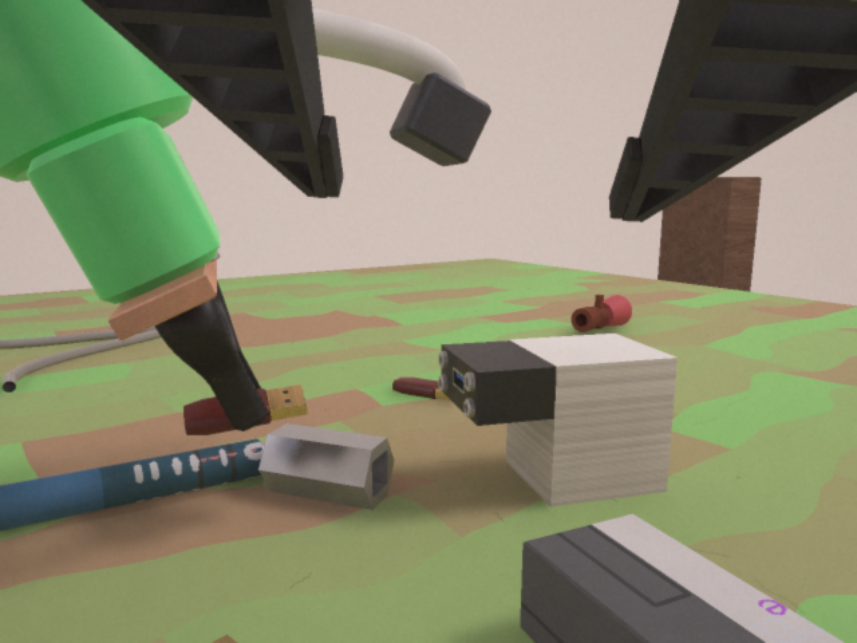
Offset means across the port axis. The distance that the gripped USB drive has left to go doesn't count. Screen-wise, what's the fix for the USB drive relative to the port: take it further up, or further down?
Take it further up on the screen.

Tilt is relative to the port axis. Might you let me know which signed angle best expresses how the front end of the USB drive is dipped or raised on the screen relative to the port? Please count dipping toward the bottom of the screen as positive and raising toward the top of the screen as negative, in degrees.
-6°

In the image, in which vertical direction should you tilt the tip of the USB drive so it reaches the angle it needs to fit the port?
Down

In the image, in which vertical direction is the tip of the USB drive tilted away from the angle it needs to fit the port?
Up
